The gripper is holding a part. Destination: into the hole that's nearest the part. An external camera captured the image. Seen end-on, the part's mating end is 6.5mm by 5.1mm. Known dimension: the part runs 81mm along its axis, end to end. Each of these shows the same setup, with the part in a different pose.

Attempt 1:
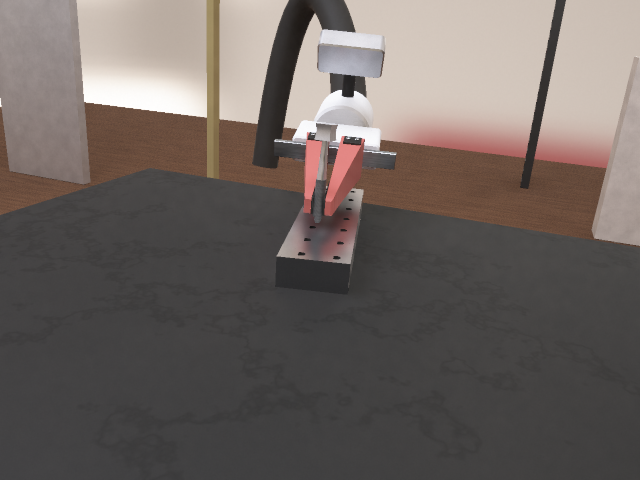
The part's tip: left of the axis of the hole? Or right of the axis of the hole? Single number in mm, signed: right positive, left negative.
3.9
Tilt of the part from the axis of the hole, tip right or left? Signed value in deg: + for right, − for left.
-2
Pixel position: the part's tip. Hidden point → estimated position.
x=316, y=222
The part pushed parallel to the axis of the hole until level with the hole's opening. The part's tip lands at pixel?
x=316, y=227
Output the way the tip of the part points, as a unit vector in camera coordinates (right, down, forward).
[-0.10, 0.96, 0.25]
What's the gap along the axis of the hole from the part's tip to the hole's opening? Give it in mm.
4.0 mm

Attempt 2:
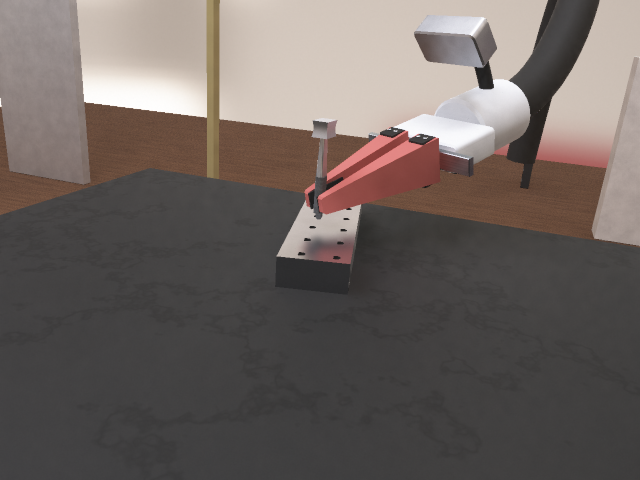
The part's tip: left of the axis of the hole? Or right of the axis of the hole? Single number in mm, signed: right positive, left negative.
4.9
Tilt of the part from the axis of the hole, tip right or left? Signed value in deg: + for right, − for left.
0
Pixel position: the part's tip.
x=318, y=218
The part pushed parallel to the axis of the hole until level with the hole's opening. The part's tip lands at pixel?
x=317, y=227
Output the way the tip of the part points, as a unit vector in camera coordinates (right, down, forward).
[-0.07, 0.94, 0.35]
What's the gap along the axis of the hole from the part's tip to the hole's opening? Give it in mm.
7.6 mm

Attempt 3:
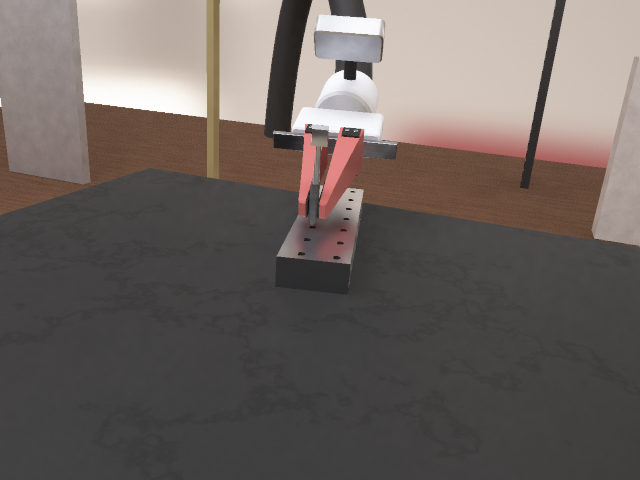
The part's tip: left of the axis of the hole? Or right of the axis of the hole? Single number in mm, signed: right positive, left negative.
-0.2
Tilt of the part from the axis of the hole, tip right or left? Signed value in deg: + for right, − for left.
-1
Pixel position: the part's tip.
x=311, y=224
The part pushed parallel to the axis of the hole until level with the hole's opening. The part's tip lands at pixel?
x=311, y=227
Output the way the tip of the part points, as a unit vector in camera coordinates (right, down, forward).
[-0.09, 0.92, 0.38]
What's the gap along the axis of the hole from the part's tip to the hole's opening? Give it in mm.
2.6 mm

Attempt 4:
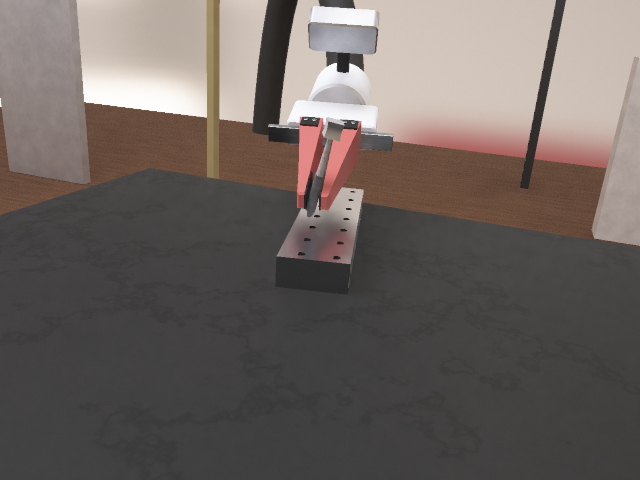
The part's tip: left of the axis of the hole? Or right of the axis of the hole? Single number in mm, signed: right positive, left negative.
-3.4
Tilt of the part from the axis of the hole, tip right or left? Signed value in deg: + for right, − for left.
-12
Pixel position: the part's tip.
x=308, y=216
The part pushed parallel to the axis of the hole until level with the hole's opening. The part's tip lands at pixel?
x=307, y=227
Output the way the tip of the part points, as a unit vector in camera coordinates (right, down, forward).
[-0.26, 0.89, 0.37]
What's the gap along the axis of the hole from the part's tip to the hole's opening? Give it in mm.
9.9 mm
